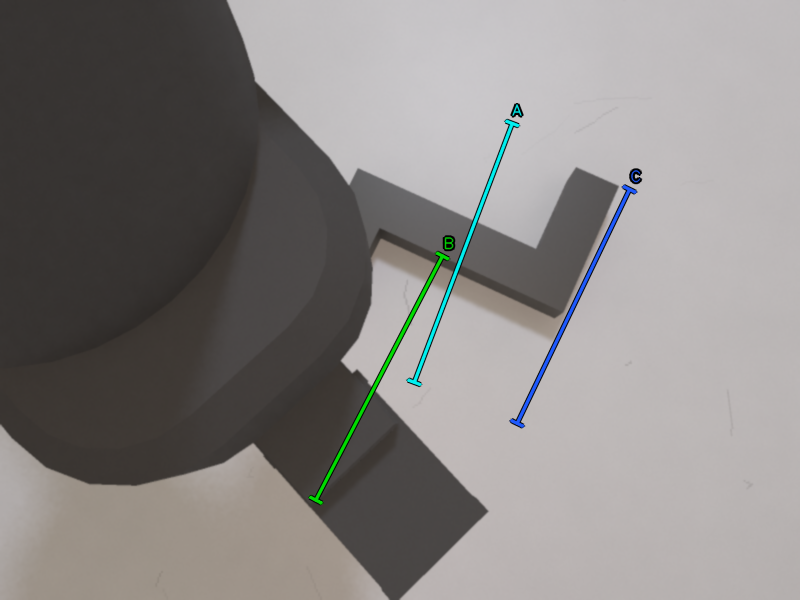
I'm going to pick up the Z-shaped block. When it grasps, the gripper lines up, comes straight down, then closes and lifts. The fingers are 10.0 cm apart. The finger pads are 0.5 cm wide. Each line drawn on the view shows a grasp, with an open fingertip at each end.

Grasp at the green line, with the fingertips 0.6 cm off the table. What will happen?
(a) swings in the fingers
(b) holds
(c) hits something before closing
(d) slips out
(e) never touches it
c
